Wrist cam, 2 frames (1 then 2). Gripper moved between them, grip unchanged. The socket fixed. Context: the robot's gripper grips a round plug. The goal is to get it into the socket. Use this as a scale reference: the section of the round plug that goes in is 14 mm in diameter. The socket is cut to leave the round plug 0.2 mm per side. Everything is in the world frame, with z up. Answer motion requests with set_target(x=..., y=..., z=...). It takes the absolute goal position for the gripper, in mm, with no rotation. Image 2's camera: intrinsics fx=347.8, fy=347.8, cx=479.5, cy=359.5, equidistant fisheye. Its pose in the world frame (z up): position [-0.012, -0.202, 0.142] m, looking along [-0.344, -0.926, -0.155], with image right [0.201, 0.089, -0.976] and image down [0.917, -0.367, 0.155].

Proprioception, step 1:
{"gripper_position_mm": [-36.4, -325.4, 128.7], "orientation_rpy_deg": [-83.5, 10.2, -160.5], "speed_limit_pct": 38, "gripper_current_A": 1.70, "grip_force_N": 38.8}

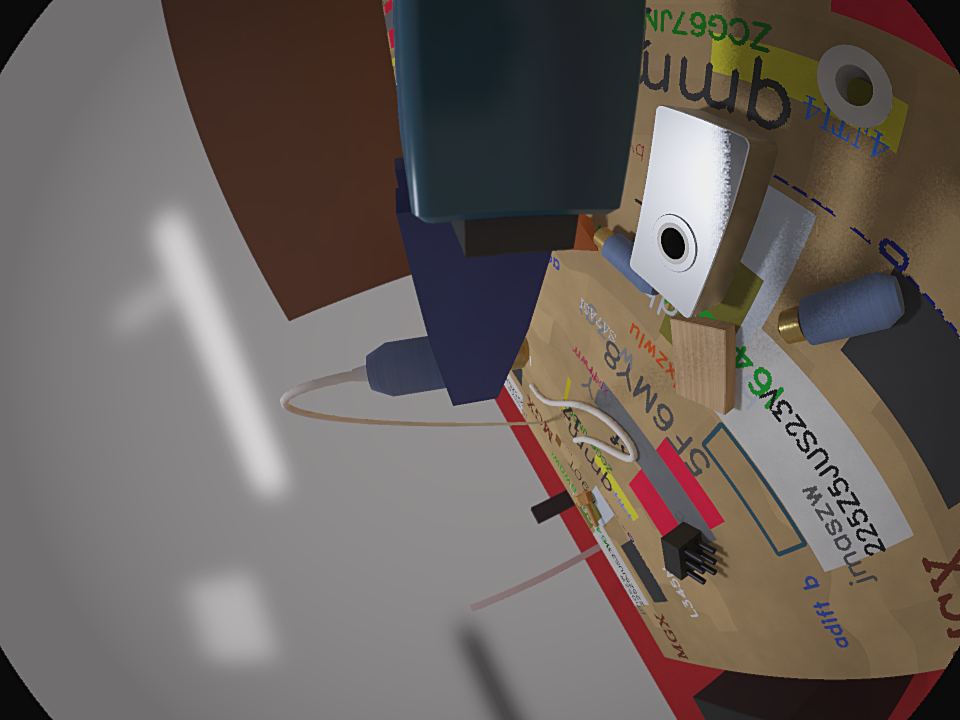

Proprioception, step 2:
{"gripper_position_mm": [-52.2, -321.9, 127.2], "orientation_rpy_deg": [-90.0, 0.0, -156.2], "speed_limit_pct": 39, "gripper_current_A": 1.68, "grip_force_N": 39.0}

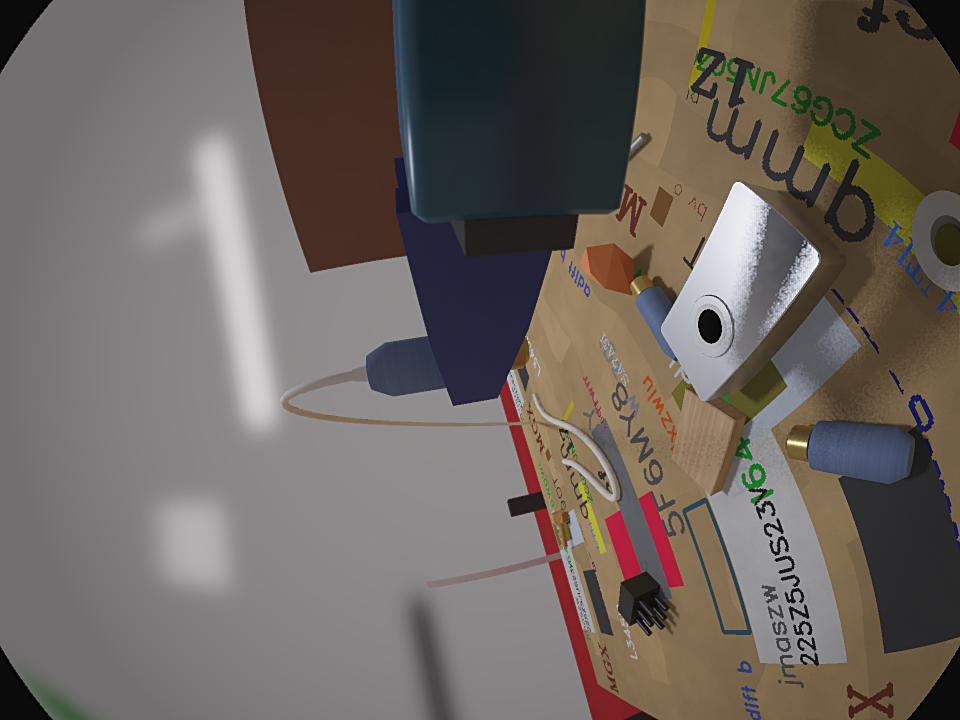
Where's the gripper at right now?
[-52.2, -321.9, 127.2]
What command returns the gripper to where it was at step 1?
set_target(x=-36.4, y=-325.4, z=128.7)
